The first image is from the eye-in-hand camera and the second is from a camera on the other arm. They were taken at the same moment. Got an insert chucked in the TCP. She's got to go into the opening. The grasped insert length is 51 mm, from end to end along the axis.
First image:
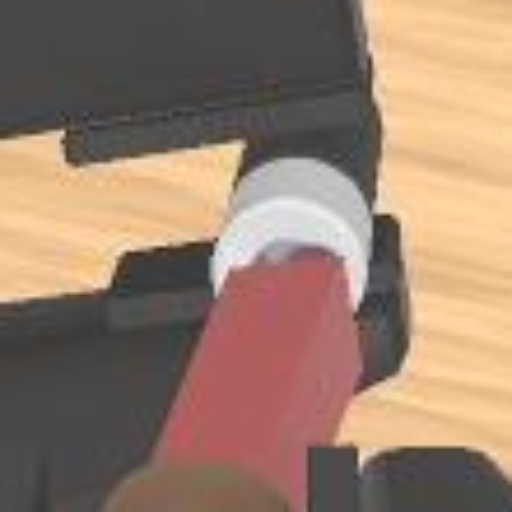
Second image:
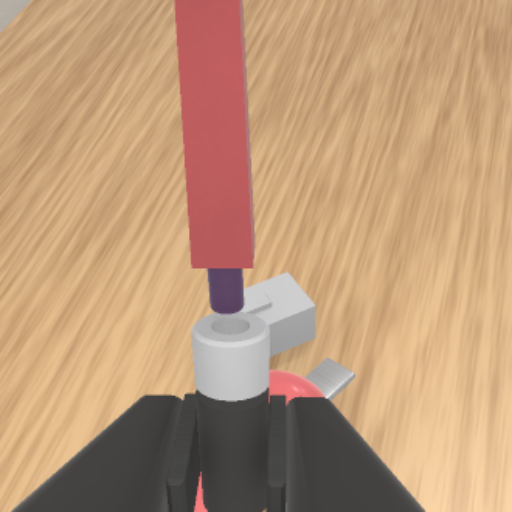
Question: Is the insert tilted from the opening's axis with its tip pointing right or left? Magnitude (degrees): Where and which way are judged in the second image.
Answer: right, 1°
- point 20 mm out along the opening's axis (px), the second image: (223, 113)
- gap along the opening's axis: 1.5 mm

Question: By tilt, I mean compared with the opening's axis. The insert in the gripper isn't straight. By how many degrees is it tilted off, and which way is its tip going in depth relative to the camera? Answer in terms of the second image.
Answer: 5°, tip away from the camera

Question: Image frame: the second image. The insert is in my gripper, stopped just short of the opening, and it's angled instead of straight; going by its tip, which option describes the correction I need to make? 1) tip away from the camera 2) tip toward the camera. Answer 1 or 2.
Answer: 2
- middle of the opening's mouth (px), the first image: (288, 275)

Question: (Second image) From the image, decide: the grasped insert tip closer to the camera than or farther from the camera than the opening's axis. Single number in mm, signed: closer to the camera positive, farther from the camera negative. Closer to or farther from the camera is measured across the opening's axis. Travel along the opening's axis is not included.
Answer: -1.5

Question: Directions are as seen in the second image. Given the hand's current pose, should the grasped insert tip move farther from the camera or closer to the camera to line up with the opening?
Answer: closer
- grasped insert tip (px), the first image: (313, 275)
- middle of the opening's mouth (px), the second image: (230, 326)
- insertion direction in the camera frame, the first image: [0.08, -0.53, 0.85]
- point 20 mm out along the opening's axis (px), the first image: (254, 448)
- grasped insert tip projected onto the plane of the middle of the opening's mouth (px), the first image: (315, 264)
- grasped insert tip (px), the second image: (227, 306)
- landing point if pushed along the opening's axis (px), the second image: (227, 319)
